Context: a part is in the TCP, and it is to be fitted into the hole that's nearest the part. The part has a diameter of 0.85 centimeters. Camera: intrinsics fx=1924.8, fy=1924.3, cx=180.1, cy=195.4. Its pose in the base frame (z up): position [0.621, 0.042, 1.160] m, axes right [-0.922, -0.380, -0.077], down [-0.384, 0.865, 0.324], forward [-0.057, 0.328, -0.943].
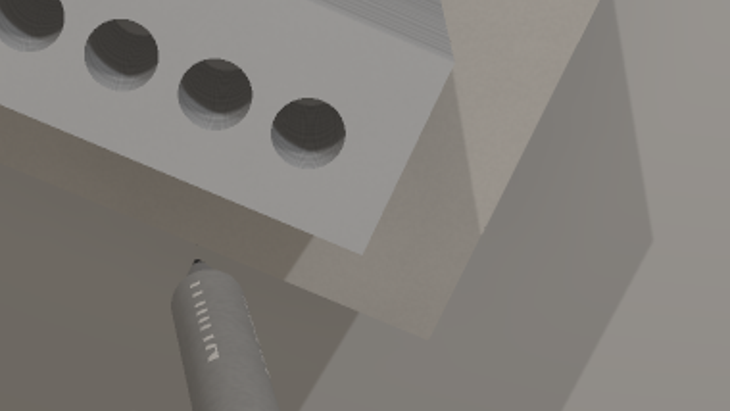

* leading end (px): (197, 262)
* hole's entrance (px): (215, 94)
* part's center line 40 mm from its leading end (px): (234, 406)
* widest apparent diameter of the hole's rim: 75 px
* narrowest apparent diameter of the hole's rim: 71 px
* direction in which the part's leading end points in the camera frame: [-0.09, -0.33, 0.94]
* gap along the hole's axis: 73.3 mm
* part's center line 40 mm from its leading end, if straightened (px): (170, 404)
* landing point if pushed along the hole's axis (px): (229, 94)

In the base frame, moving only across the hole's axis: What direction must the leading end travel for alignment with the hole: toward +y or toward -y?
+y

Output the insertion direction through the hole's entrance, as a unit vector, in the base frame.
[0.00, 0.00, -1.00]

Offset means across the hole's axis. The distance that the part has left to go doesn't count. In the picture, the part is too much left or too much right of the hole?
Too much right

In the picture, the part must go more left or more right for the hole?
More left

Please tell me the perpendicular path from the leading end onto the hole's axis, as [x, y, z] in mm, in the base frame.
[2.1, 1.0, 0.0]

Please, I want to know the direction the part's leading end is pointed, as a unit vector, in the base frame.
[0.15, 0.06, -0.99]
